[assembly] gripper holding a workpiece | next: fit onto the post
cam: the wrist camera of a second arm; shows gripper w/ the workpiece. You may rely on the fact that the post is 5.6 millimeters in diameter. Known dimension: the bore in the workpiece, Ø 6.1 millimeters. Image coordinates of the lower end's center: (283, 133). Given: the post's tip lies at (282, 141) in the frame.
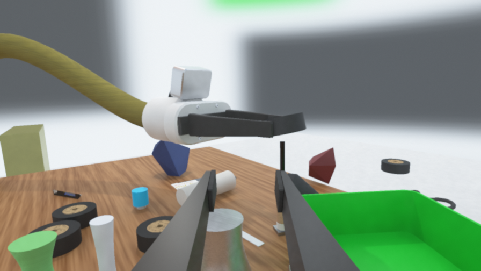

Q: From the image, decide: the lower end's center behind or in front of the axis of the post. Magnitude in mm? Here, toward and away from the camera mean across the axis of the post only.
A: Unclear from this view: probably between 7.0 mm in front and 17.0 mm behind. A closer look or another angle would help.
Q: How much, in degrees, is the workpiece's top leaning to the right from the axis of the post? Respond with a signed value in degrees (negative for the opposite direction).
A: -10.7
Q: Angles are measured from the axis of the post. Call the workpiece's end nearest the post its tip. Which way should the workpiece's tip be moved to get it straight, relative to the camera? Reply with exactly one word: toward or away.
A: away
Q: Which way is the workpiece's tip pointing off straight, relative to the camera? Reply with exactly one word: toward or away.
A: toward
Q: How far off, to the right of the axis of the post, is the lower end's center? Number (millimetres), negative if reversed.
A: 1.5
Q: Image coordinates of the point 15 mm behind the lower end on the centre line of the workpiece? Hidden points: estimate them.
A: (281, 119)
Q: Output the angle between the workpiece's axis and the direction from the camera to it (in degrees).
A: 86.7°
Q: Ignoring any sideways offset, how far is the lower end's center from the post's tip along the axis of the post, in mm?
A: 8.4 mm
